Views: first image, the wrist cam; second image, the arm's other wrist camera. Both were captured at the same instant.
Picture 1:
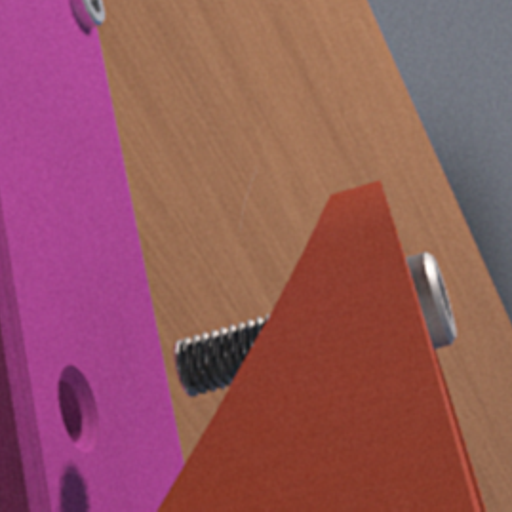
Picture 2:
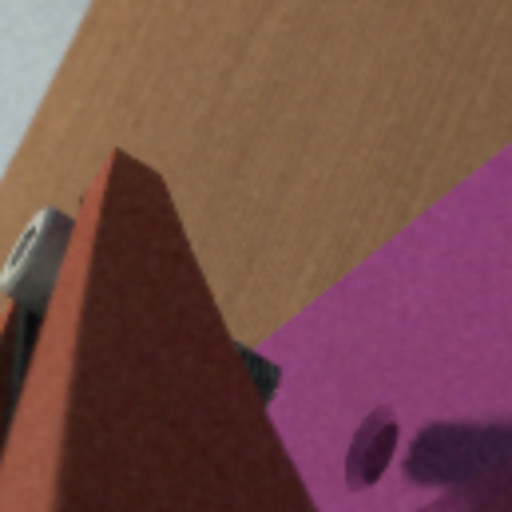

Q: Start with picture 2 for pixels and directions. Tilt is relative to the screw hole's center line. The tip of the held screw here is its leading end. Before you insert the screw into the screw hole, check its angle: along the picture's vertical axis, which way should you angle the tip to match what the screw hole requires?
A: Up

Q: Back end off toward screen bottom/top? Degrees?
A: Toward screen top, 3°

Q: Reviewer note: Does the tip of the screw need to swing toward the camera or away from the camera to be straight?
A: The tip needs to swing 2° away from the camera.

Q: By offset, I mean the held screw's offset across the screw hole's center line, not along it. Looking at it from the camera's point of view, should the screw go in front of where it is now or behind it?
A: front

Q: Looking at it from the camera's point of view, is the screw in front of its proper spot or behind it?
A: behind
